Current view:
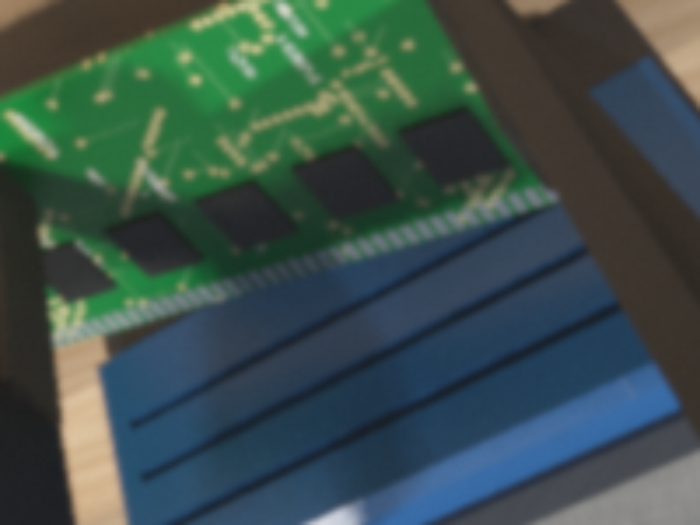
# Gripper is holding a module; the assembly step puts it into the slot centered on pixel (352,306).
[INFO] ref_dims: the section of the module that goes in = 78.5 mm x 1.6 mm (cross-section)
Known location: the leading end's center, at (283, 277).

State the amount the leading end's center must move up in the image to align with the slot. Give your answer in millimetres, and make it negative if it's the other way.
+3.0
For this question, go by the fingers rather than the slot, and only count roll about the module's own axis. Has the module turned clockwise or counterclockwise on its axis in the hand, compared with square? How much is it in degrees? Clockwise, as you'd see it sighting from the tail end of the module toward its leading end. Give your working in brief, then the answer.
Across its leading end, its midline runs from (59, 343) to (557, 196)
Square in the fingers, that would run from (61, 386) to (538, 152)
So it's rolled about 11° clockwise
=> Clockwise, 11°
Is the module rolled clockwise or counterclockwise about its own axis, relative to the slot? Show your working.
Across its leading end, its midline runs from (59, 343) to (557, 196)
Matched to the slot, that would run from (61, 386) to (538, 152)
So it's rolled about 11° clockwise
=> Clockwise
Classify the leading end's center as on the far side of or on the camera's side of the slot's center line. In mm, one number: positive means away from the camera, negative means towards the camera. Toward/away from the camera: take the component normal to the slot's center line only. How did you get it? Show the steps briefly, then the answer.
Leading end at (283, 277), slot at (352, 306)
Gap along the axis ≈ 12.5 mm
Pushed straight in, it lands at (331, 317)
Its miss has a component of 10.0 px away from the camera
Scale that way ≈ 6.19 px/mm
Offset = 10.0 / 6.19 = 1.6 mm
=> +1.6
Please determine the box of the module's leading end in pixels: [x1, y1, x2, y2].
[59, 191, 559, 348]
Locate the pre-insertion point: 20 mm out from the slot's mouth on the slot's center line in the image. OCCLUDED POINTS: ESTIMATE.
(274, 240)
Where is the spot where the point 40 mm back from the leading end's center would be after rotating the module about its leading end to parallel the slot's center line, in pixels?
(107, 132)
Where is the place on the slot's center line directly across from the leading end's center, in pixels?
(304, 266)
